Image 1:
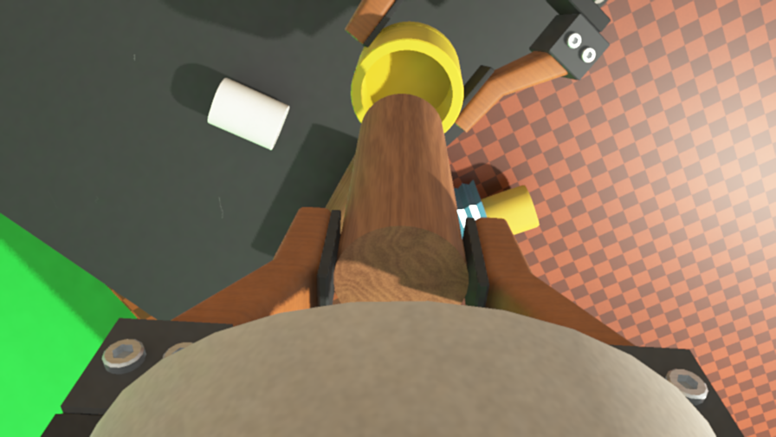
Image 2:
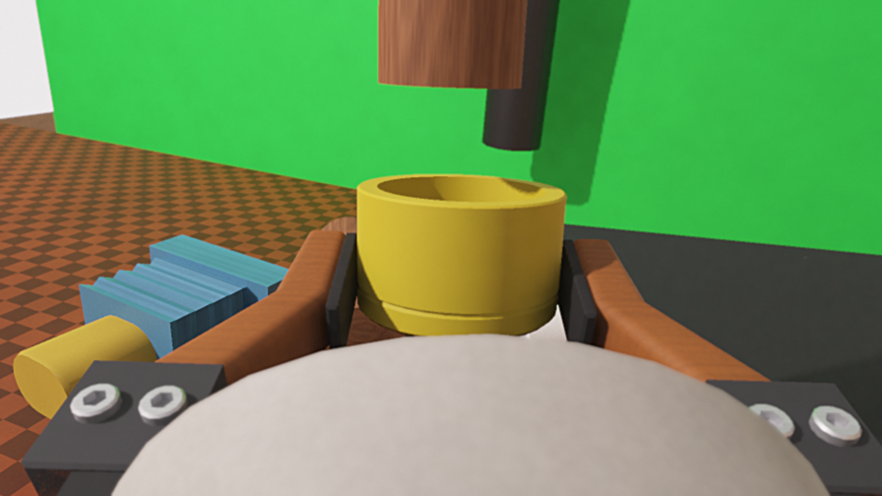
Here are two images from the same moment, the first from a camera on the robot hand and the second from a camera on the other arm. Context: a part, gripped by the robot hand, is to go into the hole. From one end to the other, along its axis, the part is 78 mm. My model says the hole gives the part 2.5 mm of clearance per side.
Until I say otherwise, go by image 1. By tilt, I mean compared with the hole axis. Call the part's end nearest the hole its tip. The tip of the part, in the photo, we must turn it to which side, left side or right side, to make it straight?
right
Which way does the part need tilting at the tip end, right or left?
Right
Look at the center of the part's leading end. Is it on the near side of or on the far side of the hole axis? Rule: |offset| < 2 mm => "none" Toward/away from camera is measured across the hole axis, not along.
Far side
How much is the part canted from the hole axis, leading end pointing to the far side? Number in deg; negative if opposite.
3
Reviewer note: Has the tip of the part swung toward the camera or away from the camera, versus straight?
The tip has swung 3° away from the camera.
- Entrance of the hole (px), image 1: (406, 96)
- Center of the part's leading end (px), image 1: (401, 134)
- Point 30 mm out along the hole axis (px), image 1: (403, 132)
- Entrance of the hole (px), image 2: (461, 187)
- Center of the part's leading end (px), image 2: (449, 85)
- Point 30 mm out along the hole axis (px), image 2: (468, 21)
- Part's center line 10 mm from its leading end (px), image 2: (451, 29)
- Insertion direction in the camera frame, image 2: [-0.03, 0.97, 0.24]
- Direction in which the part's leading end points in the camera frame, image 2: [-0.03, 0.95, 0.30]
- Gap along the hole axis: 19.0 mm
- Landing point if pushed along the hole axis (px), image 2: (446, 183)
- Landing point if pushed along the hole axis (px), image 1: (403, 111)
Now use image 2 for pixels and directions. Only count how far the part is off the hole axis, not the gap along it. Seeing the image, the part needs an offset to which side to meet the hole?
The right
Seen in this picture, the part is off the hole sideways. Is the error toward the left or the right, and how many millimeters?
Toward the left, 3.0 mm
